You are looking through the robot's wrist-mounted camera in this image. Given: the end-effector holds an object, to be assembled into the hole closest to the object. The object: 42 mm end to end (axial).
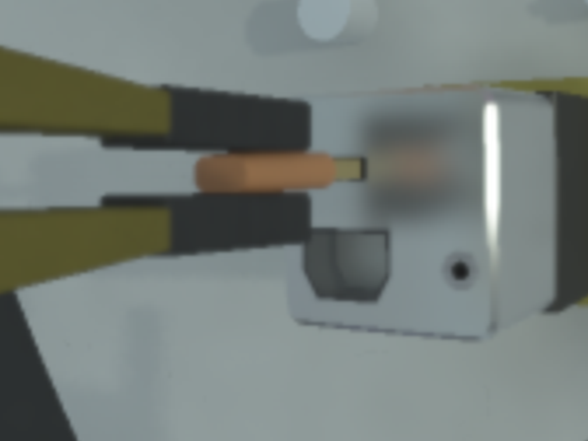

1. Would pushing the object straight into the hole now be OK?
Yes. It's lined up and straight, so push it straight in.
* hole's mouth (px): [343, 168]
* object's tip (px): [338, 168]
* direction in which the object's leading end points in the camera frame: [0.52, -0.03, 0.85]
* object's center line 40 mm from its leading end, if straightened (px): [224, 174]
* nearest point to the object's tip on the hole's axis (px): [338, 169]
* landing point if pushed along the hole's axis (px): [342, 168]
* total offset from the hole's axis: 0.1 mm
